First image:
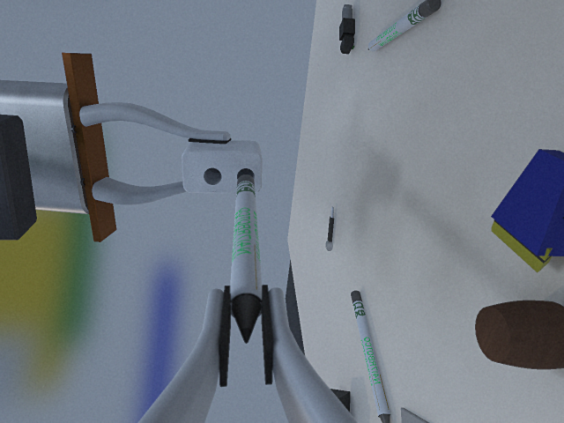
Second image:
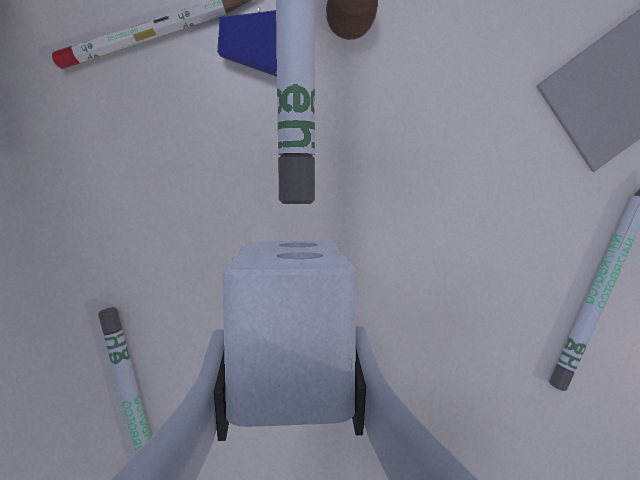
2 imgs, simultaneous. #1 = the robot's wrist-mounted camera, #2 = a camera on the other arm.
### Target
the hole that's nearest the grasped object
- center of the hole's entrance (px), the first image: (245, 176)
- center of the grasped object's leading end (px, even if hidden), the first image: (245, 182)
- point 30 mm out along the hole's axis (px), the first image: (245, 194)
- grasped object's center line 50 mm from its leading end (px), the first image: (245, 217)
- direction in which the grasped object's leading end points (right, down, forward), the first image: [-0.09, -0.38, 0.92]
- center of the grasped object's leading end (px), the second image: (296, 203)
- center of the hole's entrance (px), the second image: (298, 244)
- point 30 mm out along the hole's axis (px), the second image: (297, 128)
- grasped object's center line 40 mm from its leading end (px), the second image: (295, 43)
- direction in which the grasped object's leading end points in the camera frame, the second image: [0.00, 0.99, 0.11]
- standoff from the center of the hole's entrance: 10.8 mm
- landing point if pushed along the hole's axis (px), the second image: (297, 244)
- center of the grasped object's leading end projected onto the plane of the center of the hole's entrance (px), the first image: (245, 176)
